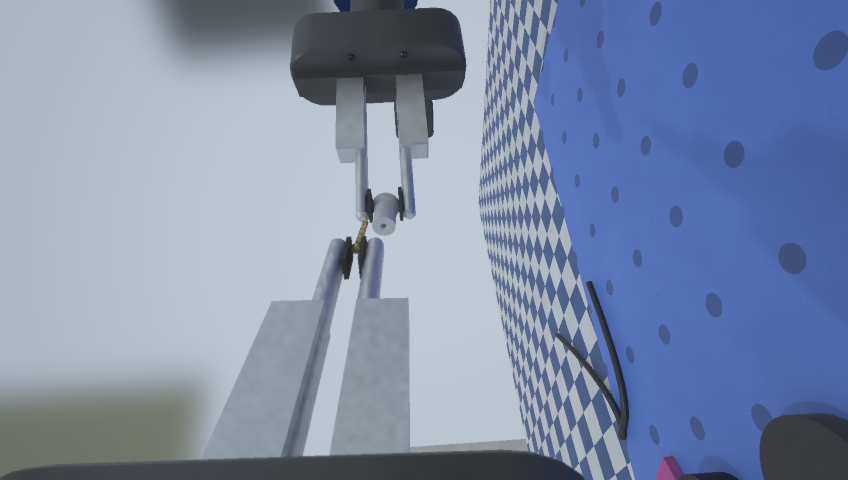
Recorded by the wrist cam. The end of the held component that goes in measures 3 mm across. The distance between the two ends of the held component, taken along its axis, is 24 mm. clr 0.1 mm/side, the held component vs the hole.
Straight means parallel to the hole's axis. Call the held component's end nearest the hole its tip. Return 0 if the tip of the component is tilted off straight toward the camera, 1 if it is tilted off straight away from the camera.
1

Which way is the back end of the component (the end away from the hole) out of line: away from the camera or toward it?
Toward it

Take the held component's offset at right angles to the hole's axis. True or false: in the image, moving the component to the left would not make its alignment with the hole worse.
False

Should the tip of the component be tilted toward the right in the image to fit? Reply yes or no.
no

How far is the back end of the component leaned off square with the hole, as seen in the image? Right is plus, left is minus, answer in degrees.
-5°

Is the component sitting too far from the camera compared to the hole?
No

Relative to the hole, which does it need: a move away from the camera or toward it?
away
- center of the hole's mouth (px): [383, 226]
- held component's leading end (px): [365, 222]
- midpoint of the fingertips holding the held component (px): [357, 246]
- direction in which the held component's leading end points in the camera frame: [0.05, -0.54, 0.84]
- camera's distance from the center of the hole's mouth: 22.9 cm
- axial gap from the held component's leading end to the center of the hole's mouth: 24.3 mm
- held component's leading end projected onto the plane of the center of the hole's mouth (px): [370, 194]
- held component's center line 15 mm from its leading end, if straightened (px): [362, 241]
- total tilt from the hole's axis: 7°
